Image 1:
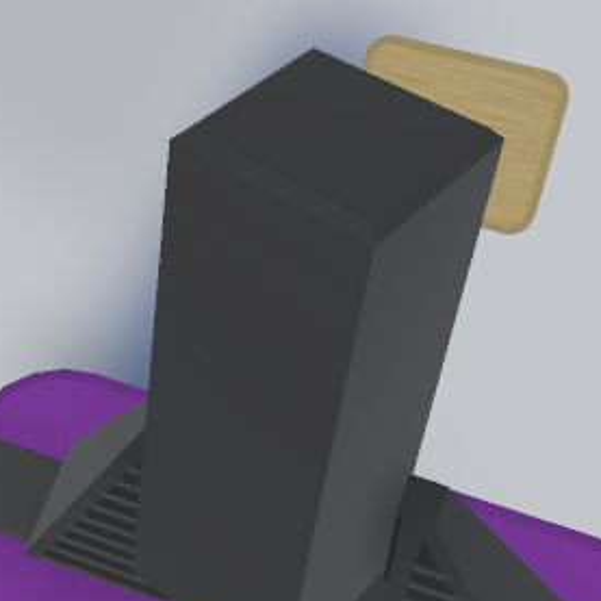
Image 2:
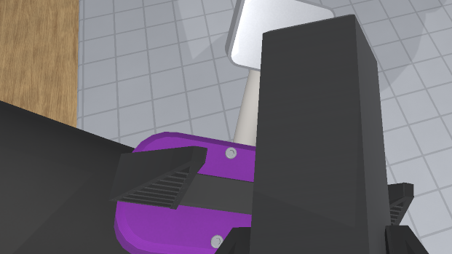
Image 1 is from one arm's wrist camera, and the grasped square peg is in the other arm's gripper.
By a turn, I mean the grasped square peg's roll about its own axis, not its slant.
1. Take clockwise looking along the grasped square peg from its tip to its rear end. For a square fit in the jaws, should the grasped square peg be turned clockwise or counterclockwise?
counterclockwise
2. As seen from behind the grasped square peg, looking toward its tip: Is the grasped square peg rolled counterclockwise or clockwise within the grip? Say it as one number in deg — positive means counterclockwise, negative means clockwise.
19
